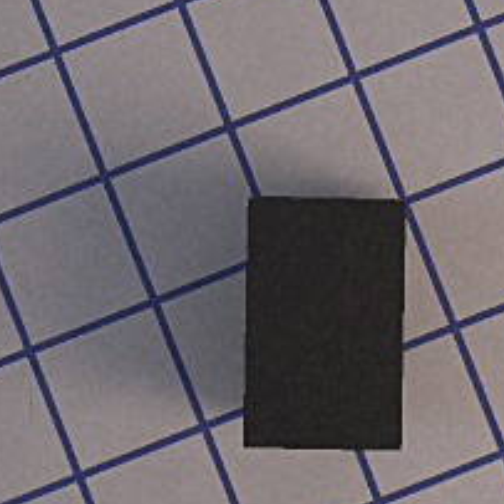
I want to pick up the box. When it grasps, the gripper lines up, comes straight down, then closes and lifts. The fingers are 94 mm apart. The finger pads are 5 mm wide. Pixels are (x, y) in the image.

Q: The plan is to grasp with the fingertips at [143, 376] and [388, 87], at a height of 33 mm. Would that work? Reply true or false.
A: false
